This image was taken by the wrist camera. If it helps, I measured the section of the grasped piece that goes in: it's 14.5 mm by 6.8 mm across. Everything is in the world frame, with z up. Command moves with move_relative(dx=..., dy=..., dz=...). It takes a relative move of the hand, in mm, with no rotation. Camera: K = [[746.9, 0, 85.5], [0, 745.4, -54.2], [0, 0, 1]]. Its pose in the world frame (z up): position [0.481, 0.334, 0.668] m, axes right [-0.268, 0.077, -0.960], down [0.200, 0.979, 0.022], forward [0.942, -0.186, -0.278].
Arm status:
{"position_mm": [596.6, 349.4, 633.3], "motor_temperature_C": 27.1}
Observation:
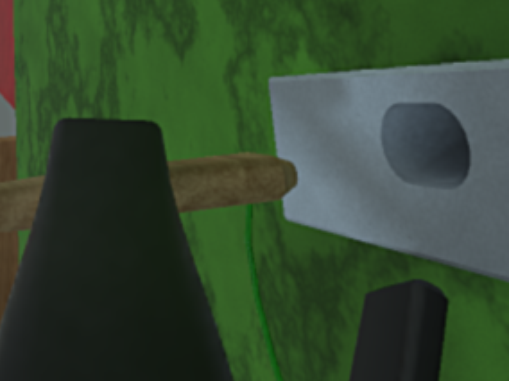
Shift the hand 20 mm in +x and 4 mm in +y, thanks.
move_relative(dx=20.0, dy=4.0, dz=0.0)
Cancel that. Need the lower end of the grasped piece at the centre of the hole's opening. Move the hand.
move_relative(dx=0.2, dy=-1.9, dz=-27.5)
